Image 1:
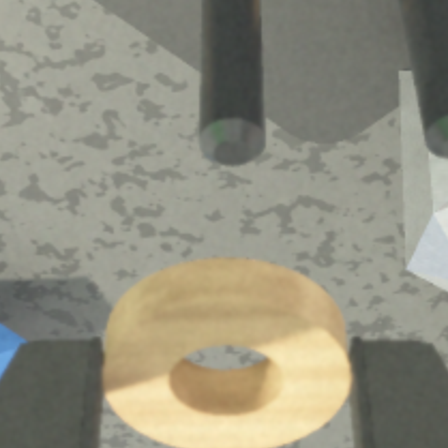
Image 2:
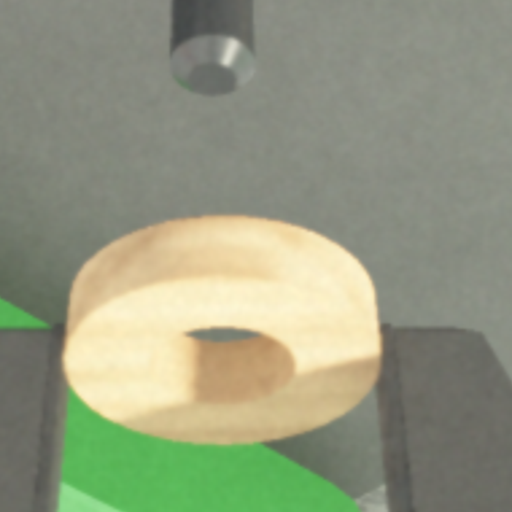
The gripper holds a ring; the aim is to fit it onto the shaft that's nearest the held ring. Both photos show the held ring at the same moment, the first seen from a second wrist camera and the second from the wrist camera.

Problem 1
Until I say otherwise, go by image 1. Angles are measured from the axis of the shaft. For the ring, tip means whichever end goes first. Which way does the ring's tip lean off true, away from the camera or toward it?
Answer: Away

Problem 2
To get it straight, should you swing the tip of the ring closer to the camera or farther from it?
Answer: closer

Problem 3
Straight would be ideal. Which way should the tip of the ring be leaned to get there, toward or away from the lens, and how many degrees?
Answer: Toward the lens, 3°

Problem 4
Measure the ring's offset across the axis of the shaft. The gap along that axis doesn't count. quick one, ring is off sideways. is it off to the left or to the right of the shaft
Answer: to the left
